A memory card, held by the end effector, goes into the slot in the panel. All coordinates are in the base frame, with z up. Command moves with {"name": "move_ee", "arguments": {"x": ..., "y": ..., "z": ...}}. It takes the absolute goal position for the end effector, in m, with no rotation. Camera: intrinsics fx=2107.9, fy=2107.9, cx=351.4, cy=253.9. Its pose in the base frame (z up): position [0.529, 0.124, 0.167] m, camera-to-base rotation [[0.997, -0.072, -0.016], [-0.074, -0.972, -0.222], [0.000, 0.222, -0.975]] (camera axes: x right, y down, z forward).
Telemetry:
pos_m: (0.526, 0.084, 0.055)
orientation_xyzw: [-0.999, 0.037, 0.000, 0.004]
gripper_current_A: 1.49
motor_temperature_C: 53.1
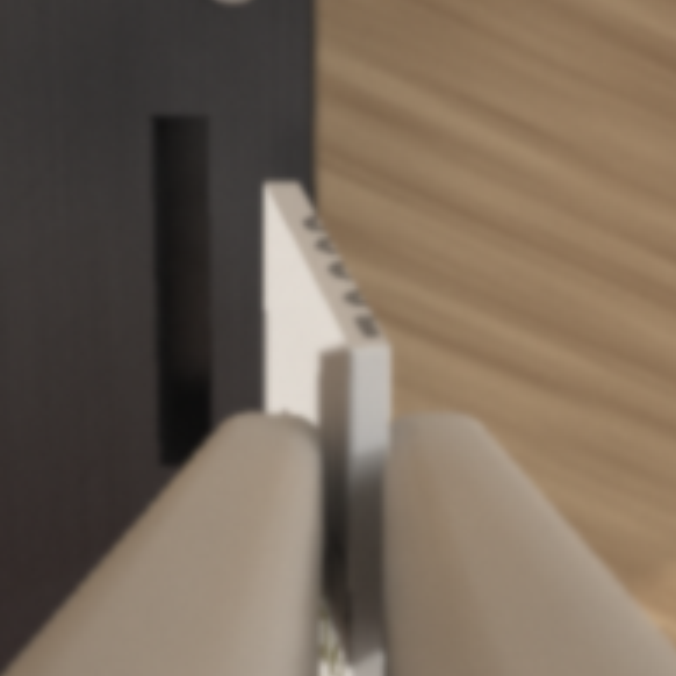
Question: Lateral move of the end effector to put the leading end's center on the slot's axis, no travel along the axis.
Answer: {"name": "move_ee", "arguments": {"x": 0.519, "y": 0.086, "z": 0.055}}
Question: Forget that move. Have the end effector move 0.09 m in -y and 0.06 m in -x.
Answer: {"name": "move_ee", "arguments": {"x": 0.466, "y": -0.006, "z": 0.055}}
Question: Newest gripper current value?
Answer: 1.49 A
